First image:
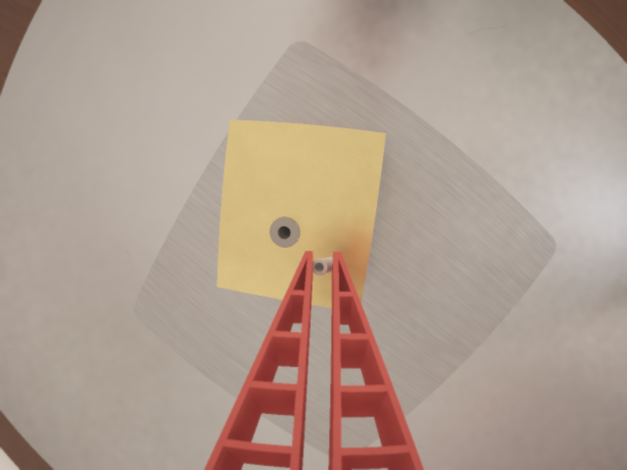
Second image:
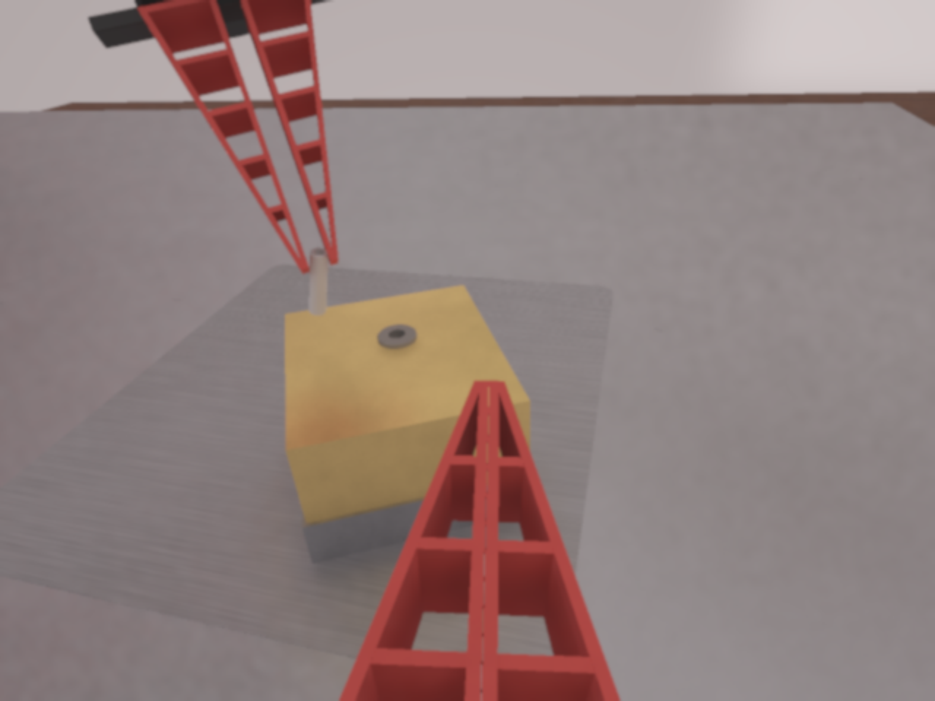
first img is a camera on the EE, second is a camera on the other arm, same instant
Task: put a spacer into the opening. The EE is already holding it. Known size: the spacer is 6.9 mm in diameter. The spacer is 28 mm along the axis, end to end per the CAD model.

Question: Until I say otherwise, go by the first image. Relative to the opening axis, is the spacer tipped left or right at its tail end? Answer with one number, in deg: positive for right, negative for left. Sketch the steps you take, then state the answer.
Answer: Tip at (336, 263)
20 mm back along its center line: (324, 265)
If it were straight, that would be at (332, 274)
The difference has a component of 7.8 px left
At about 2.27 px/mm, that's 7.8 / 2.27 = 3.4 mm
Its tail end leans asin(3.4 / 20) = 10° that way, so its tip points right
Answer: -10
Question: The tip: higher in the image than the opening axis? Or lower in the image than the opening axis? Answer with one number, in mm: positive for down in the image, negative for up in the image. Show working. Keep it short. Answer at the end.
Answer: Tip at (336, 263), opening at (284, 232)
Gap along the axis ≈ 12.5 mm
Pushed straight in, it lands at (338, 257)
Its miss has a component of 23.1 px down in the image
Scale that way ≈ 1.83 px/mm
Offset = 23.1 / 1.83 = 12.6 mm
Answer: 12.6
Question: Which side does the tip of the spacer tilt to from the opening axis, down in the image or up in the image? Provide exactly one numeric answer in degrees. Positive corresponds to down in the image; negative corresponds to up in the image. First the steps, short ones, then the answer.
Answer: Tip at (336, 263)
20 mm back along its center line: (324, 265)
If it were straight, that would be at (332, 274)
The difference has a component of 8.2 px up in the image
At about 2.19 px/mm, that's 8.2 / 2.19 = 3.7 mm
Its tail end leans asin(3.7 / 20) = 11° that way, so its tip points down in the image
Answer: 11
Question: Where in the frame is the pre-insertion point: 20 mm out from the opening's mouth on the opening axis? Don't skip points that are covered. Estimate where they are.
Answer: (274, 239)
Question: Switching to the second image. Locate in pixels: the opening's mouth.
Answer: (396, 333)
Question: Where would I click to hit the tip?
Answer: (317, 310)
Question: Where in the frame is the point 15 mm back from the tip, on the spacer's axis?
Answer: (318, 280)
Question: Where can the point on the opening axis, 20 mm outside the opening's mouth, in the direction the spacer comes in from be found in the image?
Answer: (391, 292)
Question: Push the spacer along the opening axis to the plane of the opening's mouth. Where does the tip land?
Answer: (323, 335)
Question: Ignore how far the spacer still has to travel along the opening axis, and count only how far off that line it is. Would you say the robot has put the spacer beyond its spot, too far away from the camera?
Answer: Yes
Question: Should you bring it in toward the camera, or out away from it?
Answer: In toward the camera
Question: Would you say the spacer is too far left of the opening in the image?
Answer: Yes
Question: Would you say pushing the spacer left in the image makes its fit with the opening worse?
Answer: Yes
